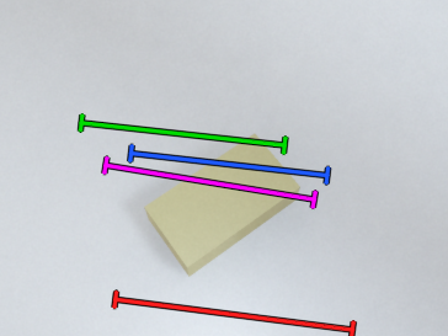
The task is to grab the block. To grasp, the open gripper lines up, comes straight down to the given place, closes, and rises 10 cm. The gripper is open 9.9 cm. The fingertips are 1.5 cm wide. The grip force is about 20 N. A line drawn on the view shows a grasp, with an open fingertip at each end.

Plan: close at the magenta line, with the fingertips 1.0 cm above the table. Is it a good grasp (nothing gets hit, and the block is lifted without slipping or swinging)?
Yes
